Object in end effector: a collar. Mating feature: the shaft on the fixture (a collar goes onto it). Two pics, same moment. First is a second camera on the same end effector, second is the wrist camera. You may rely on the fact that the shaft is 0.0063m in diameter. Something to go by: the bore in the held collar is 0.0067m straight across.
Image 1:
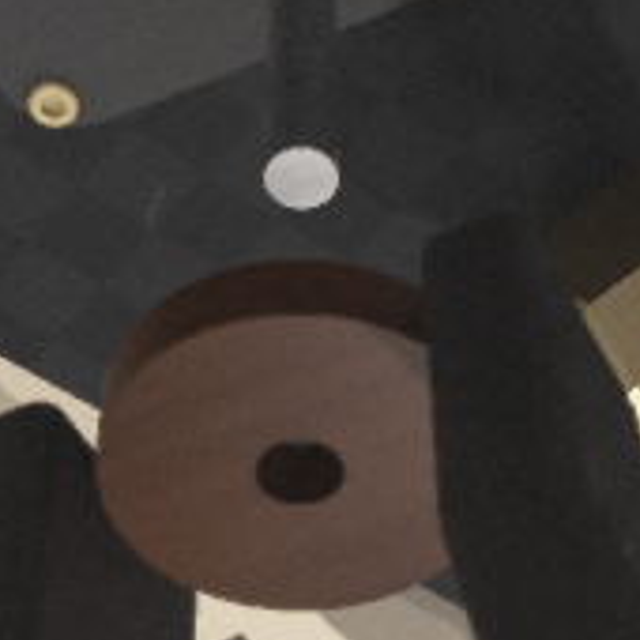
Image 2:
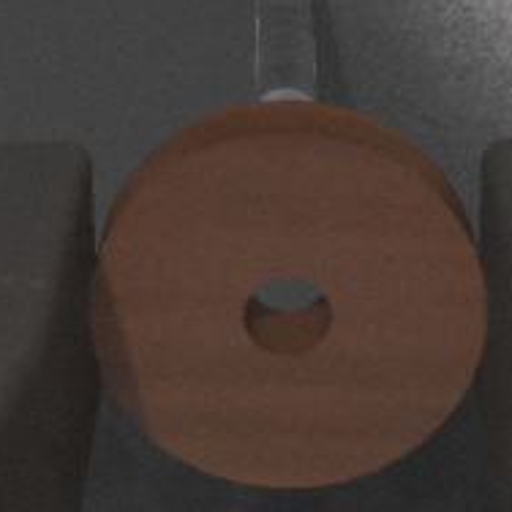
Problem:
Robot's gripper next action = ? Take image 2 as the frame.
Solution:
It's lined up and straight, so slide it straight on.

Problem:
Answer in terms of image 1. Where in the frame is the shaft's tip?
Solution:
(301, 178)

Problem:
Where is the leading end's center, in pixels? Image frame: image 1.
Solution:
(300, 413)

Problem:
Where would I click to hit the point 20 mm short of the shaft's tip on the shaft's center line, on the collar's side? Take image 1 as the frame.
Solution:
(300, 331)

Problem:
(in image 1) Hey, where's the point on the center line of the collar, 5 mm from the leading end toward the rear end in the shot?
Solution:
(300, 458)

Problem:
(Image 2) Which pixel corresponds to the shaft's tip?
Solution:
(285, 118)

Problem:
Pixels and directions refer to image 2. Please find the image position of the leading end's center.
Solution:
(287, 272)

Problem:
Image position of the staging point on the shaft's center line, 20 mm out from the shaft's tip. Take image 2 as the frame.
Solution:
(286, 217)

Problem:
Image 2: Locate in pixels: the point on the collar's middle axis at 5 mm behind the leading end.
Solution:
(287, 306)

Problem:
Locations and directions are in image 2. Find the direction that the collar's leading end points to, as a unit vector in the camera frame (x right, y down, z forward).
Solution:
[0.02, -0.27, 0.96]

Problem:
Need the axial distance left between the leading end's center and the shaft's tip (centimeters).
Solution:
2.9

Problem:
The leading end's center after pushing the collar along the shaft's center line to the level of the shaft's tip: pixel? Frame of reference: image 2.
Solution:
(285, 117)

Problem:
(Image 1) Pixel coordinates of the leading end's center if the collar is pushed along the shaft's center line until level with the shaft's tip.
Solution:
(301, 179)
